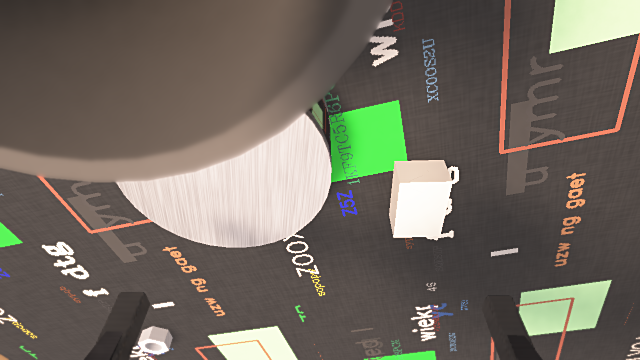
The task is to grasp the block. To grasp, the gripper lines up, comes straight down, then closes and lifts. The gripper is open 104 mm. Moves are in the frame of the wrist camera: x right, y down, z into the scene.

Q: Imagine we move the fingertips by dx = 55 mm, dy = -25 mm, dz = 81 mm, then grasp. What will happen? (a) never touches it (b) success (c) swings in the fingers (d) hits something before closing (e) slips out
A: b

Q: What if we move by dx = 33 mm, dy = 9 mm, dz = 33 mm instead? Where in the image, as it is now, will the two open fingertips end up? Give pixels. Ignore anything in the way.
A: (269, 295) and (531, 298)

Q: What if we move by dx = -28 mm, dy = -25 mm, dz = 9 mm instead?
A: (78, 213) and (389, 216)

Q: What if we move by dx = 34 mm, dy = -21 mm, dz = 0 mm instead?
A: (256, 229) and (590, 232)

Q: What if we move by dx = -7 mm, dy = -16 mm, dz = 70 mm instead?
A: (197, 221) and (409, 223)

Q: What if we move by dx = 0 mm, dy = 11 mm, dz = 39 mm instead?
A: (190, 296) and (443, 298)

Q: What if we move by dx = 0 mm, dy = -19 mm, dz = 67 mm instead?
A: (209, 217) and (424, 219)

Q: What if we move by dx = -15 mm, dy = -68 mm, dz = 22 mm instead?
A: (133, 95) and (415, 99)

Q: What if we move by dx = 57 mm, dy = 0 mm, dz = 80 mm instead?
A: (326, 251) and (527, 253)
